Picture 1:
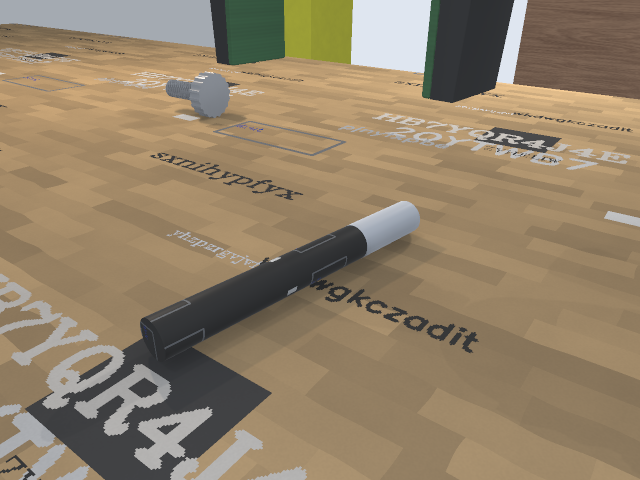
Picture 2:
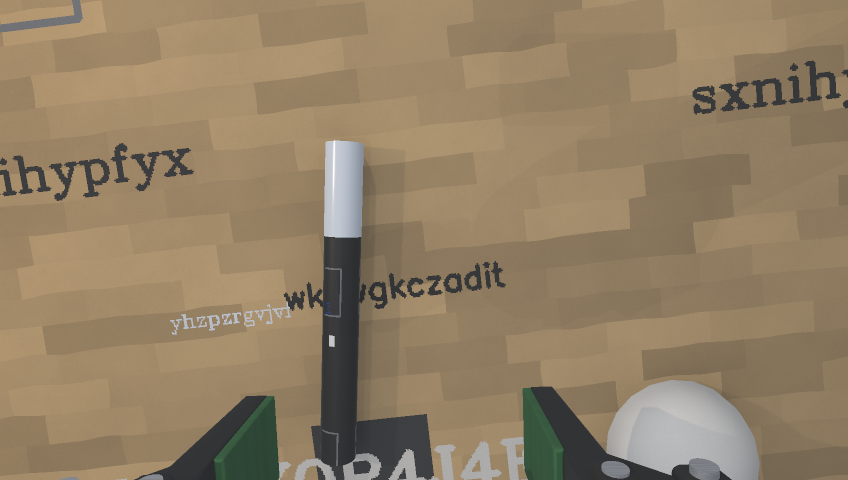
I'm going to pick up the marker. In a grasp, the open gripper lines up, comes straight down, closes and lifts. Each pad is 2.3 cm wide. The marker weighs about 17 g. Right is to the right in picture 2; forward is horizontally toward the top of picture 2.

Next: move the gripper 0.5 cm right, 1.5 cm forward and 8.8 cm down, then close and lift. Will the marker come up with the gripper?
No

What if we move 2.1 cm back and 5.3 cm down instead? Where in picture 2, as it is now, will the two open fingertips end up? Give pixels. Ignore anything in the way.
(322, 421) and (494, 416)

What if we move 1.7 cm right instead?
(342, 436) and (588, 429)

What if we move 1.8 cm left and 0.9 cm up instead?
(193, 452) and (455, 445)

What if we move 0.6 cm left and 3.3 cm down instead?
(290, 388) and (485, 382)
